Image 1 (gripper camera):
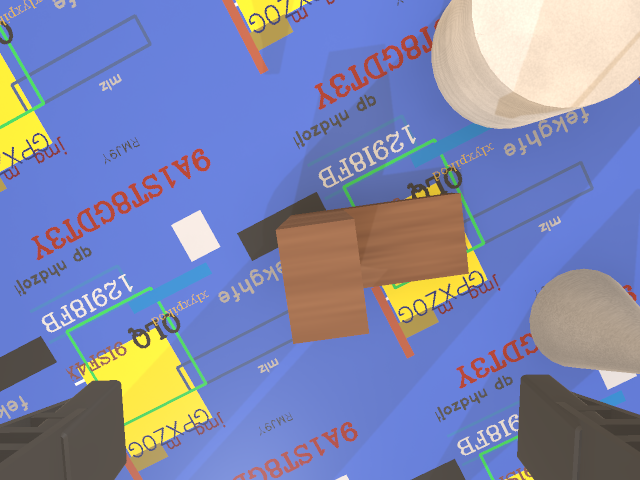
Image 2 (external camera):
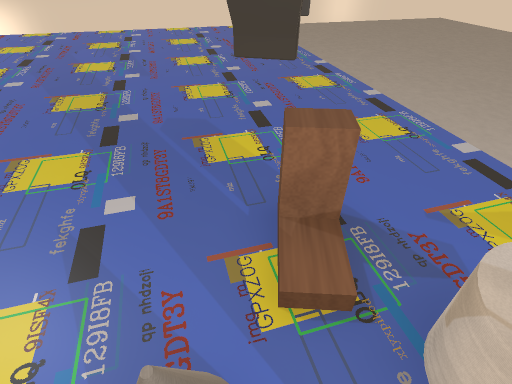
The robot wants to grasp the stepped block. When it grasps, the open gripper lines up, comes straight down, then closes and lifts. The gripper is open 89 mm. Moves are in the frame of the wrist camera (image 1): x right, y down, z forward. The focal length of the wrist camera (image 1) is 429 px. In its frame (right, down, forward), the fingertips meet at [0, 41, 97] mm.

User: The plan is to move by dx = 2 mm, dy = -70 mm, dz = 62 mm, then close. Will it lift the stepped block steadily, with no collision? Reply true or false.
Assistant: false

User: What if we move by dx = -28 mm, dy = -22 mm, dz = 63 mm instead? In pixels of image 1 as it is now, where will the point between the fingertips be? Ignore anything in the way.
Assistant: [246, 290]

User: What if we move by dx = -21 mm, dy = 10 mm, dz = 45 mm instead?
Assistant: [256, 392]

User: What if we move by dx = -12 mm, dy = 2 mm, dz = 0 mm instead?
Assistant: [269, 430]
